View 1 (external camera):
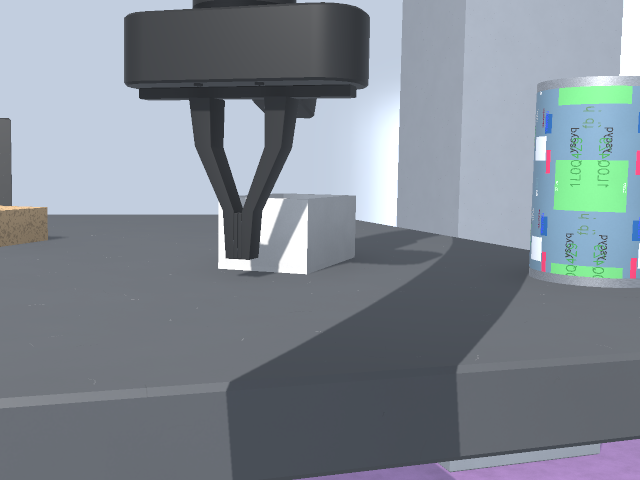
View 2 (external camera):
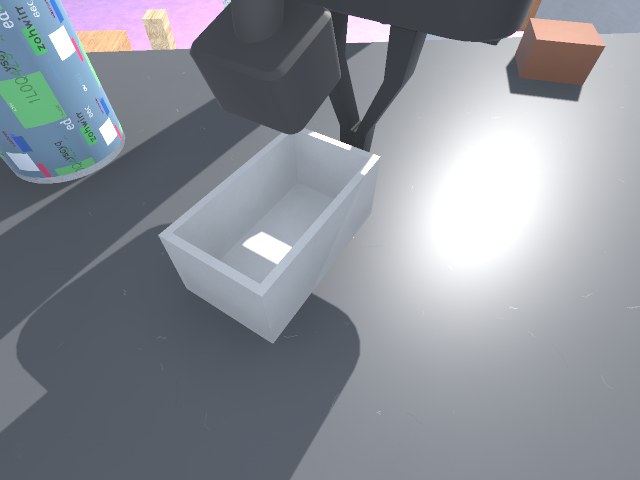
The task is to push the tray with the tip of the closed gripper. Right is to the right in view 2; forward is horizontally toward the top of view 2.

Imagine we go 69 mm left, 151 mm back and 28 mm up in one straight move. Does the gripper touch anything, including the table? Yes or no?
Yes
